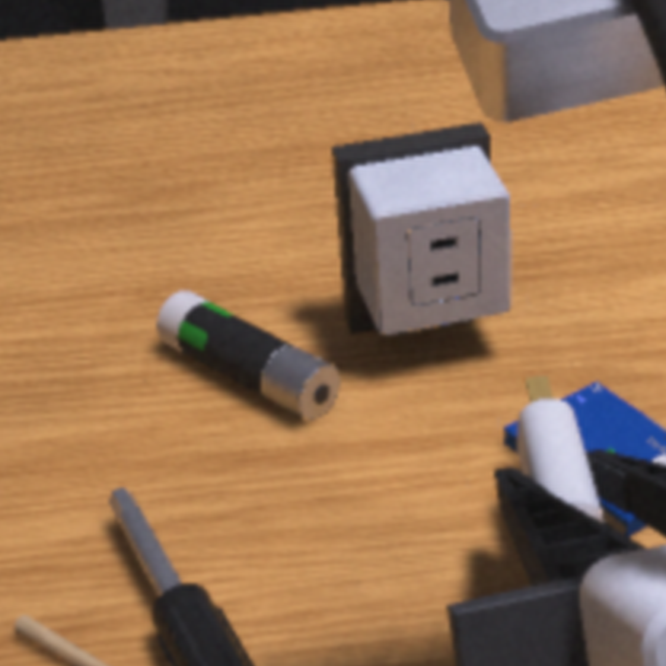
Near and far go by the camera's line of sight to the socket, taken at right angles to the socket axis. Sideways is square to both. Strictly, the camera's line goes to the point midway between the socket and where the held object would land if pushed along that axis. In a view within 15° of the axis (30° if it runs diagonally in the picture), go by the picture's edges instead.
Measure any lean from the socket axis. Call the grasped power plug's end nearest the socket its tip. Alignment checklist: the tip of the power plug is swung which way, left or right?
right
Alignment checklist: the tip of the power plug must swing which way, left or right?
left
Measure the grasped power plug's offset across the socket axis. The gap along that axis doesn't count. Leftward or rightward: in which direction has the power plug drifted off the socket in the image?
Rightward
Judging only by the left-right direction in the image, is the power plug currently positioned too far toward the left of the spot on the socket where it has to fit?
No
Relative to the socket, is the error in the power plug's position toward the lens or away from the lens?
Away from the lens
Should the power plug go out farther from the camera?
No
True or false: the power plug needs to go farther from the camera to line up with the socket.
False
